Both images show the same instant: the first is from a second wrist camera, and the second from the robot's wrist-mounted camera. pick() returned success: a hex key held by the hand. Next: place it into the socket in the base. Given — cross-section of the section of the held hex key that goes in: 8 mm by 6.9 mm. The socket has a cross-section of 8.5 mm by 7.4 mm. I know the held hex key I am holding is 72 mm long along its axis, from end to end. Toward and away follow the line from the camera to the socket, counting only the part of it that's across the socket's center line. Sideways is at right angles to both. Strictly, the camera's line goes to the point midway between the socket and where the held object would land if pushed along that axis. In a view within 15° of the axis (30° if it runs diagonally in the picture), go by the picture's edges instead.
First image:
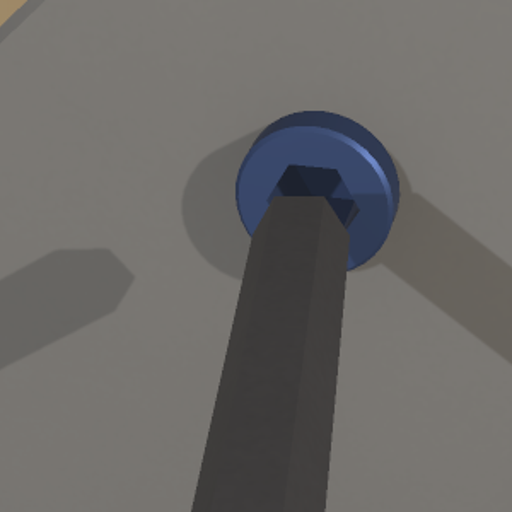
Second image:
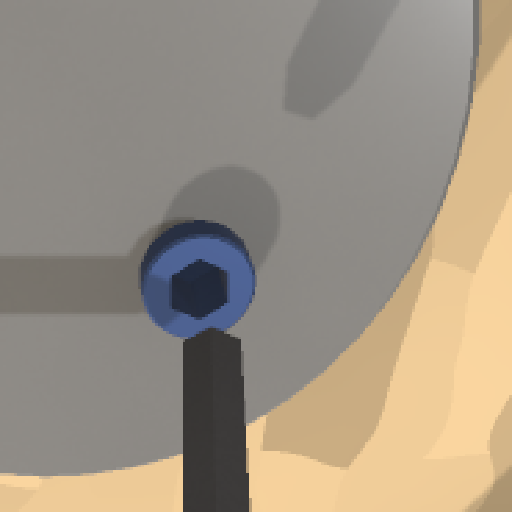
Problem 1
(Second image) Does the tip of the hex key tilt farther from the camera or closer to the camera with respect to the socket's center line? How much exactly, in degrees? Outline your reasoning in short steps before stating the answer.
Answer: If it were straight, the hex key would be seen about 34° from end-on
It's seen about 37° from end-on
Its rear end leans 37 - 34 = 3° farther from the camera, so its tip points closer to the camera
=> Closer, 3°

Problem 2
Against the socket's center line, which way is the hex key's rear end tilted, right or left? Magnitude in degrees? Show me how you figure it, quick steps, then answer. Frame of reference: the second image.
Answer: Tip at (212, 351)
20 mm back along its center line: (215, 465)
If it were straight, that would be at (238, 454)
The difference has a component of 26.0 px left
At about 9.33 px/mm, that's 26.0 / 9.33 = 2.8 mm
Its rear end leans asin(2.8 / 20) = 8° that way, so its tip points right
=> Left, 8°

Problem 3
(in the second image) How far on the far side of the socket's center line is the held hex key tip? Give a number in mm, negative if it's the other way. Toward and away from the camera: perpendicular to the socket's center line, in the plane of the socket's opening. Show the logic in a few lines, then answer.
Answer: The second image: tip at (212, 351), socket at (199, 290)
The first image: tip at (301, 232), socket at (312, 205)
Let g be the gap along the axis, d the offset away from the second image's camera, and s the offset to the right in the second image
s ≈ -0.4 mm
In the second image it looks 7.3 mm out along the axis: 0.5 g + 0.86 d = 7.3
In the first image it looks 2.4 mm out along the axis: 0.48 g - 0.87 d + 0.1 s = 2.4
Solving: g = 10.0 mm, d = 2.7 mm
=> 2.7
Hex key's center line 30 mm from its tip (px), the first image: (267, 453)
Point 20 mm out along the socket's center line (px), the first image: (258, 317)
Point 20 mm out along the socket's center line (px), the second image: (223, 380)
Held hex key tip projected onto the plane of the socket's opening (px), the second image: (200, 309)
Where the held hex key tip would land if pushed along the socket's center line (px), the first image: (326, 181)

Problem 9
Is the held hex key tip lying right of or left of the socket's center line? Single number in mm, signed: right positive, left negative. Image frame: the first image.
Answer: 0.1
